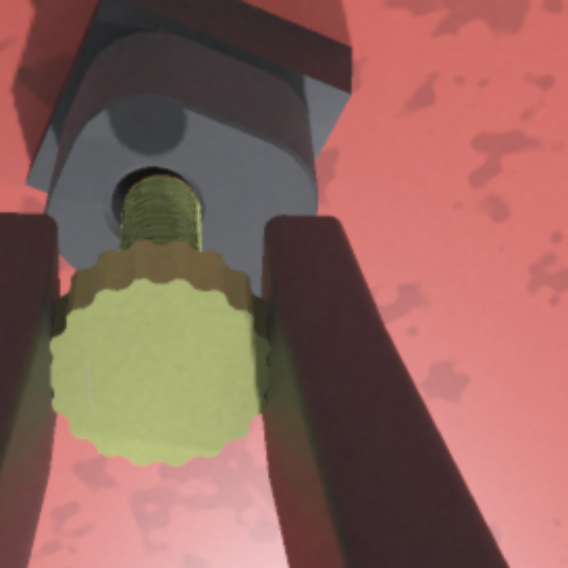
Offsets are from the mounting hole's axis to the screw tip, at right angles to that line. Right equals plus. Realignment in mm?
-1 mm
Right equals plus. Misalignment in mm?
1 mm
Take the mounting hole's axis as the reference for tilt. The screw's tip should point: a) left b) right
b
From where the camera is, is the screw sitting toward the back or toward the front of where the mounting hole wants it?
front
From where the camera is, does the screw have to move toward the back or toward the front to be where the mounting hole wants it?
back
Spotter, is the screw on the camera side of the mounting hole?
Yes
